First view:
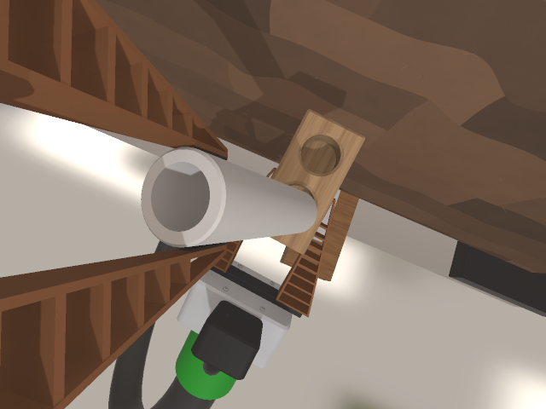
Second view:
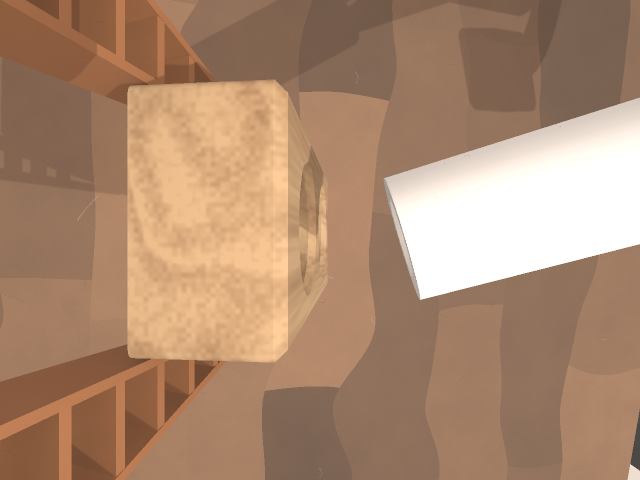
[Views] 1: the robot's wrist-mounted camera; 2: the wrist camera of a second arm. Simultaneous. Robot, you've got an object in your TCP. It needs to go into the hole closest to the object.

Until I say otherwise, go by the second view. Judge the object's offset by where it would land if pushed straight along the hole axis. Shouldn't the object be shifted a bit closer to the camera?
No

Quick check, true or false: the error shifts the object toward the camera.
True

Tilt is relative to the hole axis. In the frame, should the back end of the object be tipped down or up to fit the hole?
down

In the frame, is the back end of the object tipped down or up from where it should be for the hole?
up

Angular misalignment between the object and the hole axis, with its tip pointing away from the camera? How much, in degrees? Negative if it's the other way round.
4

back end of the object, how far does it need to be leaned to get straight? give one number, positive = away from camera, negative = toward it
+4°

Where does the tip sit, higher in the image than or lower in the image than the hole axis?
lower

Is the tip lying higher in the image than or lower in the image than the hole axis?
lower
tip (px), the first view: x=295, y=211
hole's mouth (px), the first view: x=295, y=203
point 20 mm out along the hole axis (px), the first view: x=295, y=203
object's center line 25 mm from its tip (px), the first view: x=284, y=210
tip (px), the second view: x=401, y=238
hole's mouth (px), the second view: x=309, y=228
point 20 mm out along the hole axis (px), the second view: x=391, y=227
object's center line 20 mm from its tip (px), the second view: x=491, y=212
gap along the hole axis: 21.6 mm
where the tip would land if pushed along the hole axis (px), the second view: x=306, y=238
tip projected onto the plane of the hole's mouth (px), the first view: x=295, y=210

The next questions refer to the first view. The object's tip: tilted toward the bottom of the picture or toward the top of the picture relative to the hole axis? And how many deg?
4° down

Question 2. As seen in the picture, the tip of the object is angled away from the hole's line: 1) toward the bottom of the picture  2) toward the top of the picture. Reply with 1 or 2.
1
